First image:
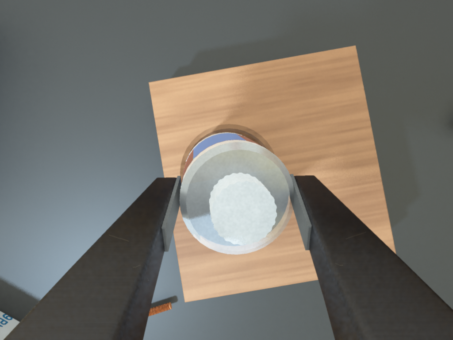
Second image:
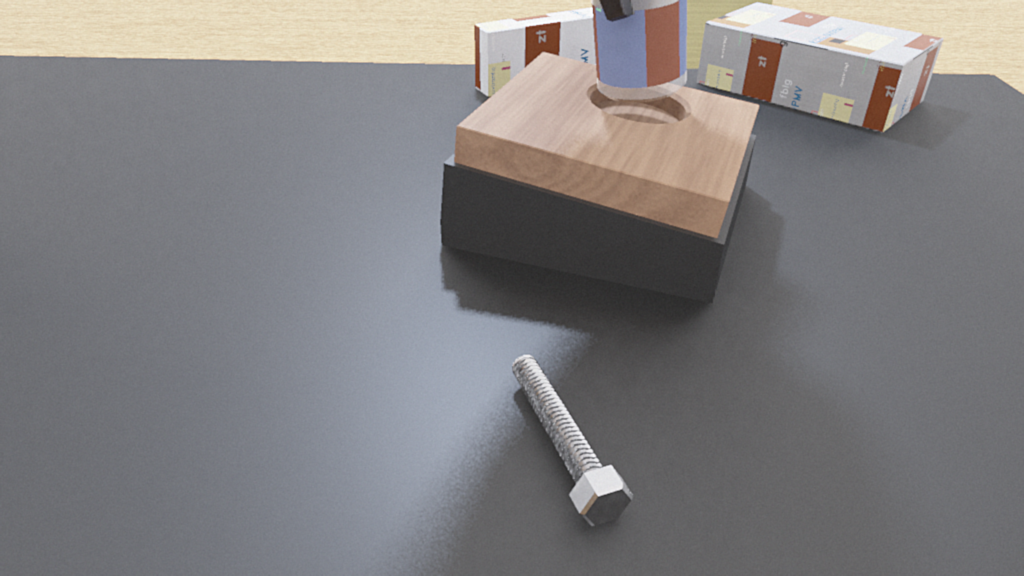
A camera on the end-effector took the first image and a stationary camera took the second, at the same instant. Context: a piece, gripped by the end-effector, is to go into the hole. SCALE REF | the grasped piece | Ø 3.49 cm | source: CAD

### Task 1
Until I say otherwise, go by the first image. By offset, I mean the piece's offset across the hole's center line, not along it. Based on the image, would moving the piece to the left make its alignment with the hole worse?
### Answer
Yes

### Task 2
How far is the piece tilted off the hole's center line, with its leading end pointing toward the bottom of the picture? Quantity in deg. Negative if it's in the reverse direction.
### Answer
-12.7

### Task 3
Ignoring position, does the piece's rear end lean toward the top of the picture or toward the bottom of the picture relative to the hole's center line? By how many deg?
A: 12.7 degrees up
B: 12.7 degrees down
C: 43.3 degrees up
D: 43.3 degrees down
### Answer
B

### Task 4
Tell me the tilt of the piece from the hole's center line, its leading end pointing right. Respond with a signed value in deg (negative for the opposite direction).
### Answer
-6.2

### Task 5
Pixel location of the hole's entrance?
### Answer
(229, 172)

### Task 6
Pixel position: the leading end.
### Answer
(225, 173)

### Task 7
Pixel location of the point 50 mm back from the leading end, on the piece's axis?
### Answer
(241, 207)

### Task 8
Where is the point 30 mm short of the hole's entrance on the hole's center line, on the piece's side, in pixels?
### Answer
(227, 169)

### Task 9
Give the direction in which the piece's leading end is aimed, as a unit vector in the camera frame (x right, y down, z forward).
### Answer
[-0.09, -0.18, 0.98]

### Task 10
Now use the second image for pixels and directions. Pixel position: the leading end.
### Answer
(641, 87)

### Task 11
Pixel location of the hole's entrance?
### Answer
(638, 100)

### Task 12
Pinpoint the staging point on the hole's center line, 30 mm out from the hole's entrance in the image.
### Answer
(655, 25)

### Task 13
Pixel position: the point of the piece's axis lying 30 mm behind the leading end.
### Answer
(639, 10)

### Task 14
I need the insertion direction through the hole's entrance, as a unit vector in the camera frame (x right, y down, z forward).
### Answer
[-0.11, 0.79, 0.60]

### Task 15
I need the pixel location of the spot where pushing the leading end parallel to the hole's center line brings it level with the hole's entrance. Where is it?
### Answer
(638, 99)

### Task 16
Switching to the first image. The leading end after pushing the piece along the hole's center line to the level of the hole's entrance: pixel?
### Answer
(226, 174)

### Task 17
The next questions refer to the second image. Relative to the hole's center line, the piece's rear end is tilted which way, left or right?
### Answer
Left

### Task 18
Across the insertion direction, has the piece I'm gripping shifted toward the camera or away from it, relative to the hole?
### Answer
It has shifted away from the camera.

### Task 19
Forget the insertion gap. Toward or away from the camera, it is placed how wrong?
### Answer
Too far away from the camera
